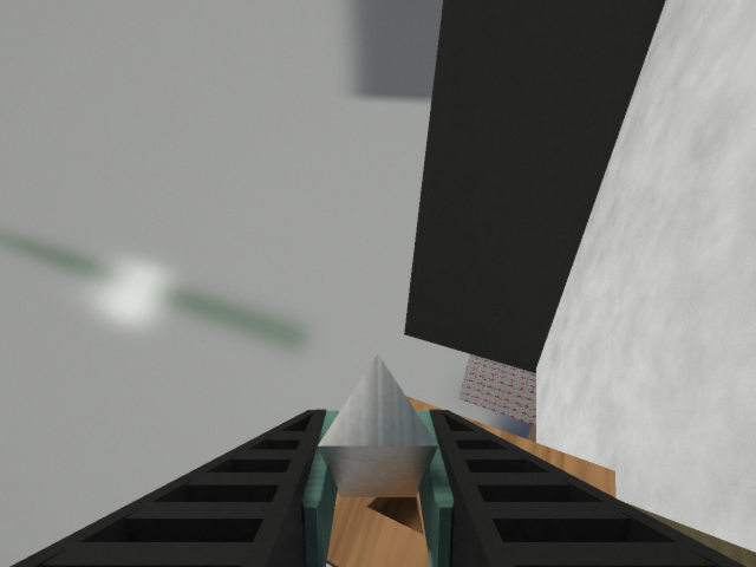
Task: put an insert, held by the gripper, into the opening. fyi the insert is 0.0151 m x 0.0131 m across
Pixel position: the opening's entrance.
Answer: (400, 501)
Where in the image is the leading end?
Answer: (378, 472)
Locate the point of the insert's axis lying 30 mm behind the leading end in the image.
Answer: (378, 418)
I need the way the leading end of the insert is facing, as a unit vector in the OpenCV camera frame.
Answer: [0.00, 0.67, 0.74]
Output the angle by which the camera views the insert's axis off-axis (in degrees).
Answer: 13°
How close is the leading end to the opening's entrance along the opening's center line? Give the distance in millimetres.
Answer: Can't tell exactly when looking along the axis: roughly 32 to 45 mm. A look from the side would settle it.
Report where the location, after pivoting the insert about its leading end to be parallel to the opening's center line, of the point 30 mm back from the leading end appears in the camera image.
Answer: (358, 415)
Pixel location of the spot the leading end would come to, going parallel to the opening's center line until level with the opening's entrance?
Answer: (390, 508)
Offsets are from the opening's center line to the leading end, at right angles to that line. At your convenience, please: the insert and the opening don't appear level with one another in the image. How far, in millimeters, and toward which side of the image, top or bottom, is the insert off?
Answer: Toward the bottom, 1.7 mm
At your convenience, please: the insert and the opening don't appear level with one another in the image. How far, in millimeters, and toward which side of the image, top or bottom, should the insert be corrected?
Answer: Toward the top, 1.7 mm
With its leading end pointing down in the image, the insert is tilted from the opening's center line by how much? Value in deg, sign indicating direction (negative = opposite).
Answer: -1
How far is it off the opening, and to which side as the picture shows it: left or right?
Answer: 3.0 mm to the left
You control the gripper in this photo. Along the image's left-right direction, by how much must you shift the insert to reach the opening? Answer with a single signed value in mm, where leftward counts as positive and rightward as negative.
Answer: -3.0 mm
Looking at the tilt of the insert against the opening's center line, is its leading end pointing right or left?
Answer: left
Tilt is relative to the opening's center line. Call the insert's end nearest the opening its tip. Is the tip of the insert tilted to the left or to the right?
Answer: The tip is tilted to the left.
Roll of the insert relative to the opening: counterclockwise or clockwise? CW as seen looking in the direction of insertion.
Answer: counterclockwise
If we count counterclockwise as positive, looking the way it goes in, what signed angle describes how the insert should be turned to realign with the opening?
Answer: -23°
